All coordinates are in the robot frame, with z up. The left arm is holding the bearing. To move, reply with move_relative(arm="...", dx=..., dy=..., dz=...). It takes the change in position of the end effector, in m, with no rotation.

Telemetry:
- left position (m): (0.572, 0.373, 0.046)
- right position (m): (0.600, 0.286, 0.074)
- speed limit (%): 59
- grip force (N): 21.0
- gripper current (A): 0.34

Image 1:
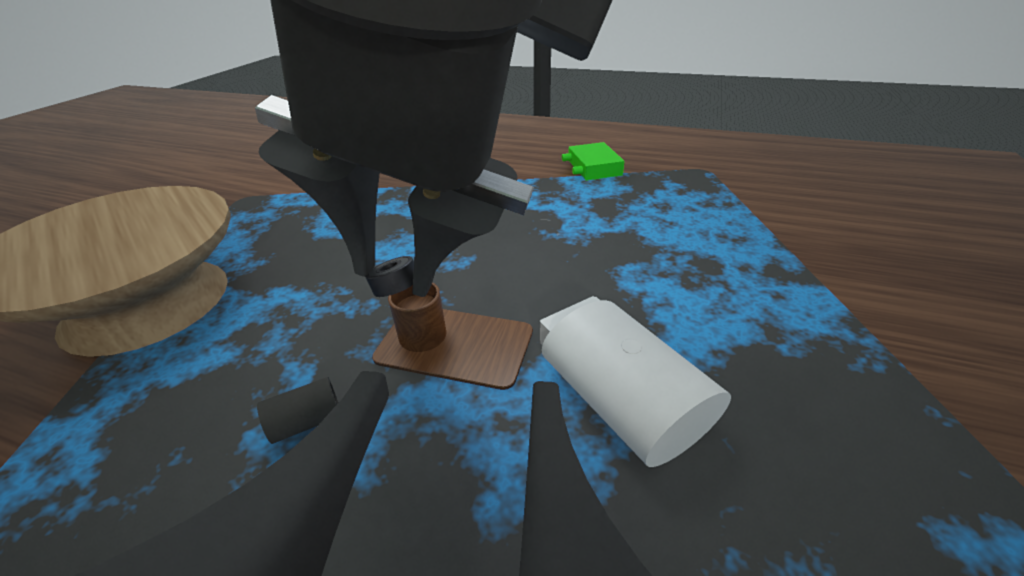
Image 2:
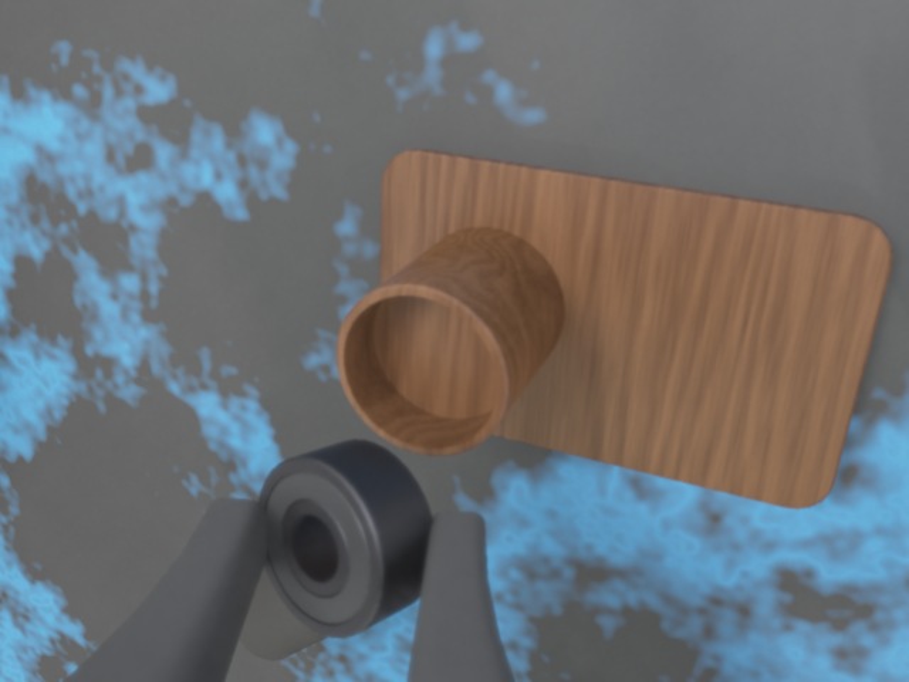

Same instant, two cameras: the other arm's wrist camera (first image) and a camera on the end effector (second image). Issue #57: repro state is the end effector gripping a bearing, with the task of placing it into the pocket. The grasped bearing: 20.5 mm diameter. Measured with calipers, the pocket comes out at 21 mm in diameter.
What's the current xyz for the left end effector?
(0.572, 0.373, 0.046)
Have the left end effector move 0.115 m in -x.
move_relative(arm="left", dx=-0.115, dy=0.000, dz=0.000)
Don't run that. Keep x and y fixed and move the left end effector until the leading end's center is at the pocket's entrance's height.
move_relative(arm="left", dx=0.000, dy=0.000, dz=-0.015)
